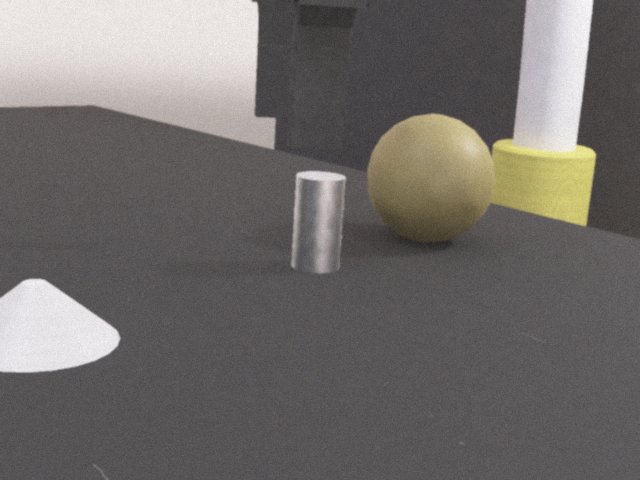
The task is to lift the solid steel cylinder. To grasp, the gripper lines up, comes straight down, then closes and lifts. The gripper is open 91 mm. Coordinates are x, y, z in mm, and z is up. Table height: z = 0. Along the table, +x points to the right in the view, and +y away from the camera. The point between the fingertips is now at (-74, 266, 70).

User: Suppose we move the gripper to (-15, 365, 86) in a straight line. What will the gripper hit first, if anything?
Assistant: Nothing
